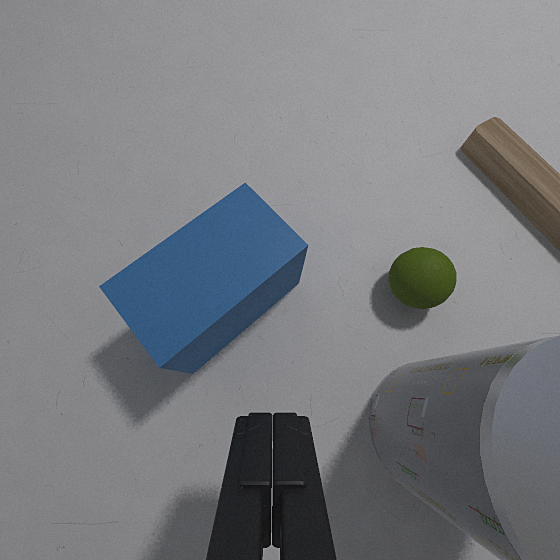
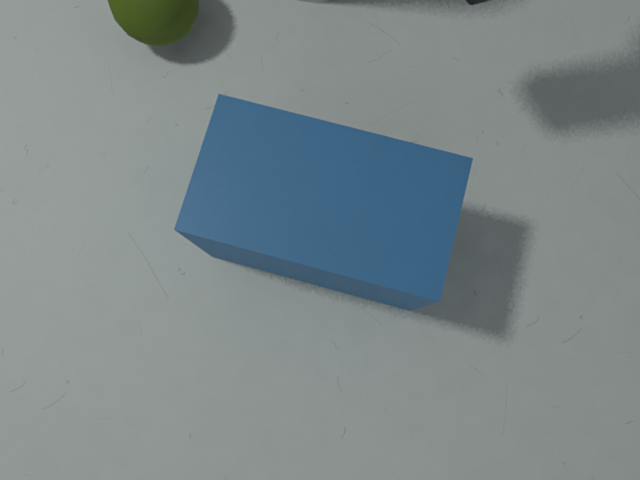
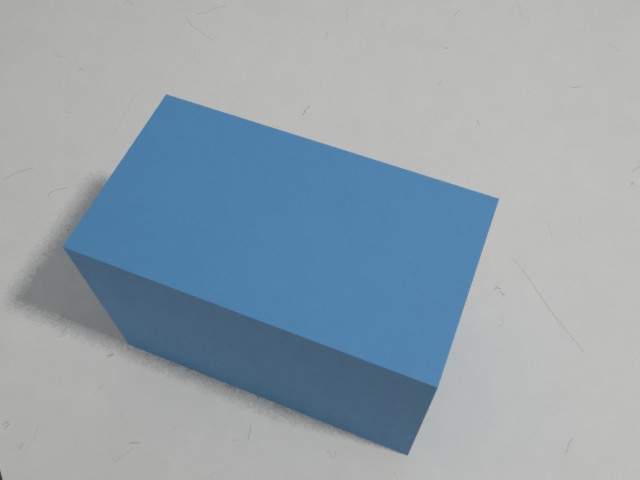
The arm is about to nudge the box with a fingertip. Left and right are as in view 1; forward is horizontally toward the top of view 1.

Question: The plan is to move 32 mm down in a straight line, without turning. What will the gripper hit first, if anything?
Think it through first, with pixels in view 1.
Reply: Path of the gripper's tip: [272, 436] to [272, 425]
Height above the table: 81 mm to 48 mm
Nothing is in the way.
Answer: Nothing
